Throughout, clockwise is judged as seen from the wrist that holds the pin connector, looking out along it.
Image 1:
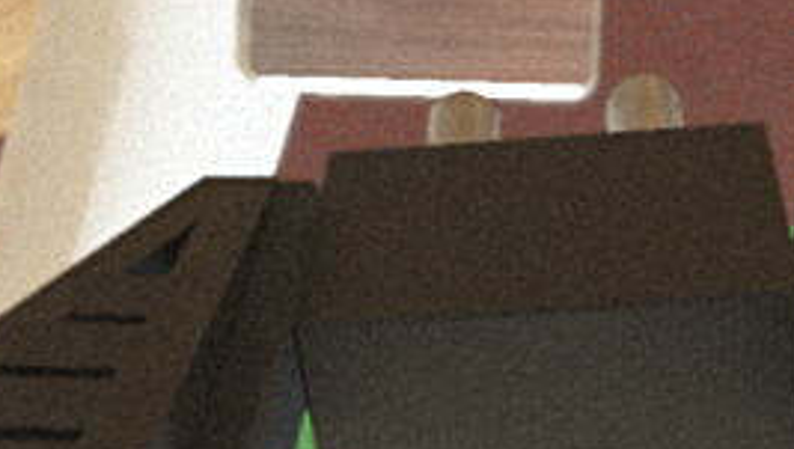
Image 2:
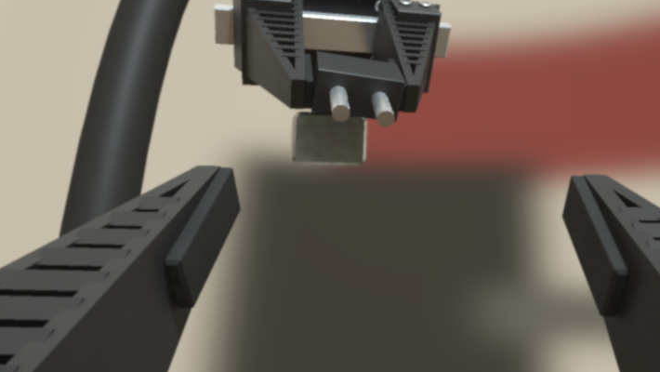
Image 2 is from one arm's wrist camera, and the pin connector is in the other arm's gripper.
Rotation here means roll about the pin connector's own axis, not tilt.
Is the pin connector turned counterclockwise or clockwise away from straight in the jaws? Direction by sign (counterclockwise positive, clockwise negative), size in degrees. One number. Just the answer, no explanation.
5
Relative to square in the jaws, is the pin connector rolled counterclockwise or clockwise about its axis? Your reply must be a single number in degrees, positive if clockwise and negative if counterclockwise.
-5
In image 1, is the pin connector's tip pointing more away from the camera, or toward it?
away
